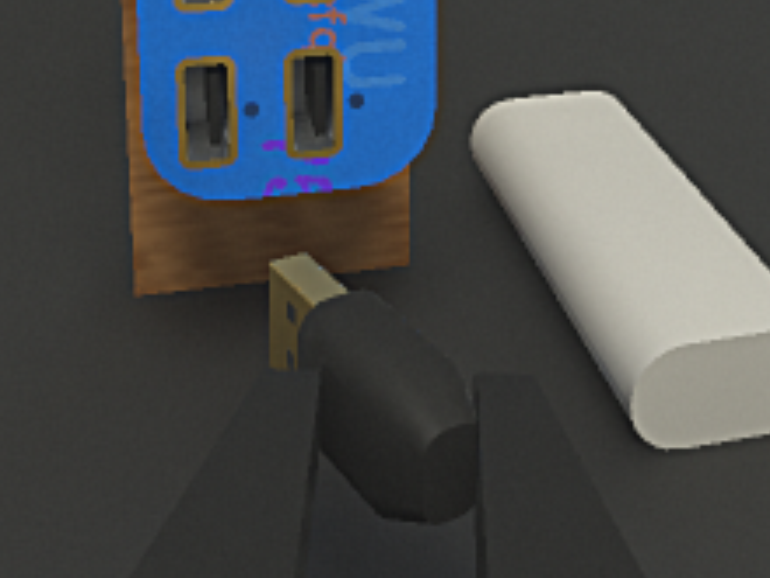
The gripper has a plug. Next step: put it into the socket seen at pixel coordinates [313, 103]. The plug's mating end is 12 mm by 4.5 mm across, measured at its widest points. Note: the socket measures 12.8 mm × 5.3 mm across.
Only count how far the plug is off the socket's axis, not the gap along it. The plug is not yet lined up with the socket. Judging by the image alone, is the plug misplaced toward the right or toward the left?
Toward the left

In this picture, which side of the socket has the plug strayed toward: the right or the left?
It has strayed toward the left.

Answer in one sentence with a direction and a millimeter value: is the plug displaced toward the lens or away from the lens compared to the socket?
It is displaced 9.4 mm away from the lens.

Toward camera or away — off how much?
9.4 mm away from the camera.

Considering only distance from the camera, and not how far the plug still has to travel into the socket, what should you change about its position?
Move it closer to the camera

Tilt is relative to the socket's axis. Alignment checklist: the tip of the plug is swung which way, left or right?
left

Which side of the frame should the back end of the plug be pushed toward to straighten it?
Left
